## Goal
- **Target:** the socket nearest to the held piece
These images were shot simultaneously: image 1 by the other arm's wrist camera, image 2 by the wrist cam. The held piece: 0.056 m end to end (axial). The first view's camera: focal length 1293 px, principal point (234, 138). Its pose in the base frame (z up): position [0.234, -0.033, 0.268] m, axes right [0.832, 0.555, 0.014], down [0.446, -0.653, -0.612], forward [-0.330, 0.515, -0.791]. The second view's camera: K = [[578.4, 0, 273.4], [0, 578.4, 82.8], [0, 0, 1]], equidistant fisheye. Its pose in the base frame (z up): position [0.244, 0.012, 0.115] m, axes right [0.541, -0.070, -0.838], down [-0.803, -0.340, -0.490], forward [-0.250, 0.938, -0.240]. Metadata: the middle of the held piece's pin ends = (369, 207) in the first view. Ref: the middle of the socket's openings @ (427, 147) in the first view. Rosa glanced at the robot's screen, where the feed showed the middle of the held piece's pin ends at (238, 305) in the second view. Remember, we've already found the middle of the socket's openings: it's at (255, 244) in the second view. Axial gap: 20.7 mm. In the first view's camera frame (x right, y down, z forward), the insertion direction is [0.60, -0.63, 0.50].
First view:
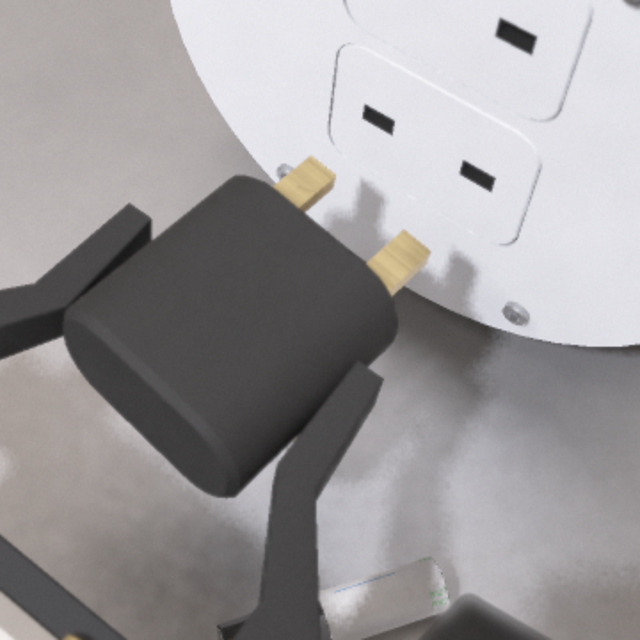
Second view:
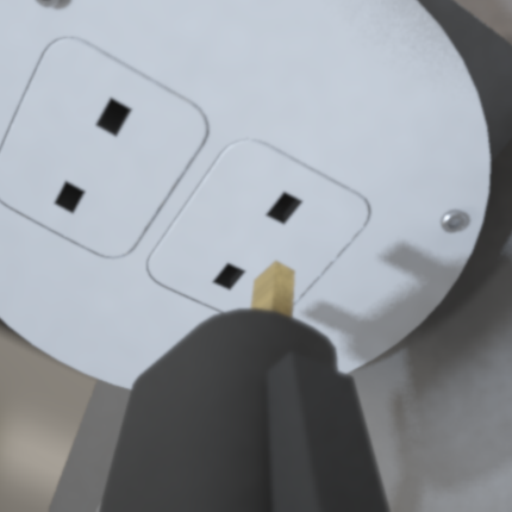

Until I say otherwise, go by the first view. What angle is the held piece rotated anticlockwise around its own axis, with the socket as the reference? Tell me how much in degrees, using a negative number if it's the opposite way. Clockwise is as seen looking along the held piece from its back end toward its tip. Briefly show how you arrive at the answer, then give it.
Across its tip, its midline runs from (310, 160) to (430, 256)
Matched to the socket, that would run from (310, 162) to (431, 253)
So it's rolled about 3° clockwise
Answer: -3
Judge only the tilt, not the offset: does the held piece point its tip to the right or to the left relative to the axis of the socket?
right
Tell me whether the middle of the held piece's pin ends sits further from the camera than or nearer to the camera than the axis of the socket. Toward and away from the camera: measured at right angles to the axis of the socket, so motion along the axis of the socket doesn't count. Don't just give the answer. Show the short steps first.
The first view: tip at (369, 207), socket at (427, 147)
The second view: tip at (238, 305), socket at (255, 244)
Let g be the gap along the axis, d the offset away from the first view's camera, and s the offset to the right in the first view
s ≈ -1.1 mm
In the first view it looks 14.7 mm out along the axis: 0.82 g + 0.57 d = 14.7
In the second view it looks -3.3 mm across the axis (right is positive): 0.65 d + 0.76 s = -3.3
Solving: g = 20.6 mm, d = -3.8 mm
Answer: nearer
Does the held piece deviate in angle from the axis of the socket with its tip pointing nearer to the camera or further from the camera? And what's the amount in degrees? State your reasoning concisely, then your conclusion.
If it were straight, the held piece would be seen about 59° from end-on
It's seen about 59° from end-on
Its back end leans 59 - 59 = 0°
Answer: 0°
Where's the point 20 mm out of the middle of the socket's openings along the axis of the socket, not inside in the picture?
(368, 216)
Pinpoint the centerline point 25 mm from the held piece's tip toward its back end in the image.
(275, 290)
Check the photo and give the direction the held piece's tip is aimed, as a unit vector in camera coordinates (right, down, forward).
[0.69, -0.54, 0.48]
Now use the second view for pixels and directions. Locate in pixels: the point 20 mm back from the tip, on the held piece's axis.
(225, 397)
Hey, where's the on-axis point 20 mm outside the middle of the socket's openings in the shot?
(256, 310)
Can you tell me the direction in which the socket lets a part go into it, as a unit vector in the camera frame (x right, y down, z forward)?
[-0.04, -0.39, 0.92]
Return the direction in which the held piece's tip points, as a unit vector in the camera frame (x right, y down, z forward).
[0.06, -0.45, 0.89]
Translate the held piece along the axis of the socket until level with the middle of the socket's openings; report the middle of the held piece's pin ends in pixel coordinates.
(239, 236)
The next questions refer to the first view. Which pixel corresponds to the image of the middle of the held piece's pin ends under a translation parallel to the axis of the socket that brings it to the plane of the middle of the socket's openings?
(430, 134)
